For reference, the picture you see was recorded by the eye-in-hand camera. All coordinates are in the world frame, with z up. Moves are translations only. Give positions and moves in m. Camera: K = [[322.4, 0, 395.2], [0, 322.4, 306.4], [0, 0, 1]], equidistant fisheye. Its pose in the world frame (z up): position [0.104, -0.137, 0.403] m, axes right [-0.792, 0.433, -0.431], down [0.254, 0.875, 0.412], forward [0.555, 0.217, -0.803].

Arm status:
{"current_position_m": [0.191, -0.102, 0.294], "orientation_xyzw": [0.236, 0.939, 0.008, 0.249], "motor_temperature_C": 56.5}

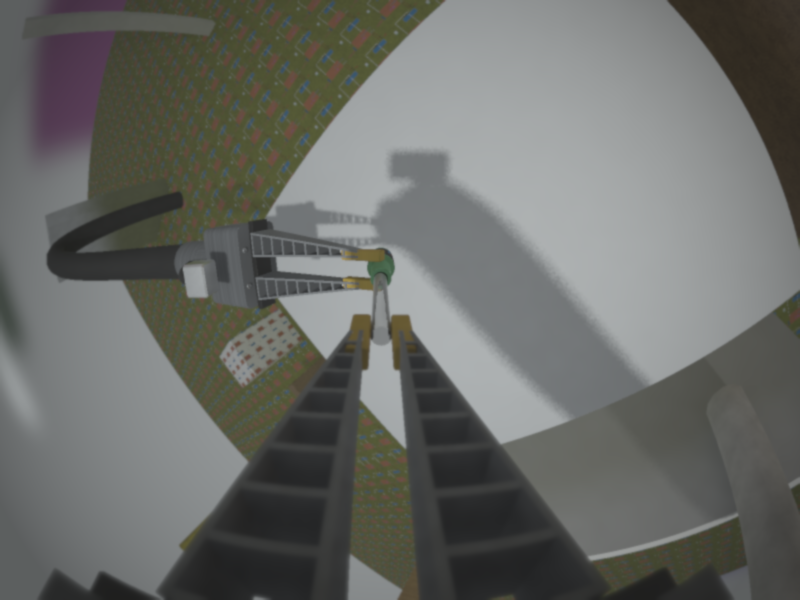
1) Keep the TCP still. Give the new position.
[0.191, -0.102, 0.294]
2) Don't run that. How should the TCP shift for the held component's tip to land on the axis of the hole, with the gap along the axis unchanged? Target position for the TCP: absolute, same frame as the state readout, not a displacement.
[0.191, -0.102, 0.294]
